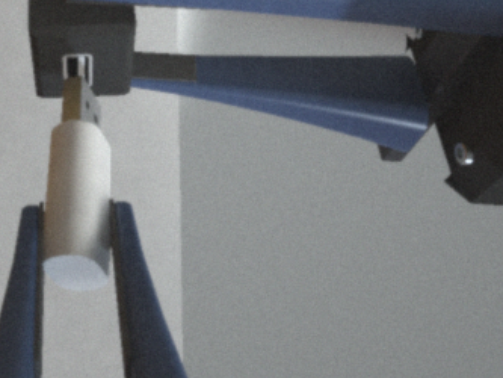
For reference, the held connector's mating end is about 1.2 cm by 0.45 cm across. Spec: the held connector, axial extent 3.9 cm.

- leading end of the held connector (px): [82, 92]
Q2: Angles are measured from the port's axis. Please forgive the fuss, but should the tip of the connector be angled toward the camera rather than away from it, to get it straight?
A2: Yes
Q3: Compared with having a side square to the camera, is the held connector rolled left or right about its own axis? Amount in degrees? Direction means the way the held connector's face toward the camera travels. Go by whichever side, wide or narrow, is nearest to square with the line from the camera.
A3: 22.0 degrees left
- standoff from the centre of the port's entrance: 5.4 mm
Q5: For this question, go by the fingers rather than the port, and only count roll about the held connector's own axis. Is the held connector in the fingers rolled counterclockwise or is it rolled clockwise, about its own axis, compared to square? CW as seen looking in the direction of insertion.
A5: counterclockwise
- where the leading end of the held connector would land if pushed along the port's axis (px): [81, 71]
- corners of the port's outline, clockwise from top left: [66, 56], [88, 55], [88, 85], [67, 85]
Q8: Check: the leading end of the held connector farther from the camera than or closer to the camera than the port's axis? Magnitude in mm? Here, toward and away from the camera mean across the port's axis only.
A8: 0.2 mm farther
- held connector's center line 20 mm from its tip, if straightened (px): [87, 181]
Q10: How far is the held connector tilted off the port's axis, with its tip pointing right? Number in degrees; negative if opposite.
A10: 4.1
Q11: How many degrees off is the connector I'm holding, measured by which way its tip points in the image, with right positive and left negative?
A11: 4.1°
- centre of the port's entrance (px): [77, 71]
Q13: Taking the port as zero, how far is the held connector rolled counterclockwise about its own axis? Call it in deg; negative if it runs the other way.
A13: 20.2
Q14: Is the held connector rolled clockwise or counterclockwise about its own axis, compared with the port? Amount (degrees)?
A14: 20.2 degrees counterclockwise
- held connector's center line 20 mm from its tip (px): [79, 174]
